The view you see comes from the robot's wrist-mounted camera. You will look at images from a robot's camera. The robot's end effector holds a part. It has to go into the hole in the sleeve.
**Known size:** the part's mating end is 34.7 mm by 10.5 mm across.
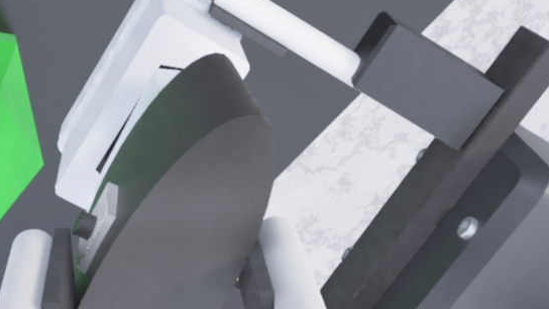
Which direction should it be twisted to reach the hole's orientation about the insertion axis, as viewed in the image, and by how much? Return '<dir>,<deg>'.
clockwise,4
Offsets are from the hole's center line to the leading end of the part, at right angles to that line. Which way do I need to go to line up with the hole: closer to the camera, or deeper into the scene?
Deeper into the scene.
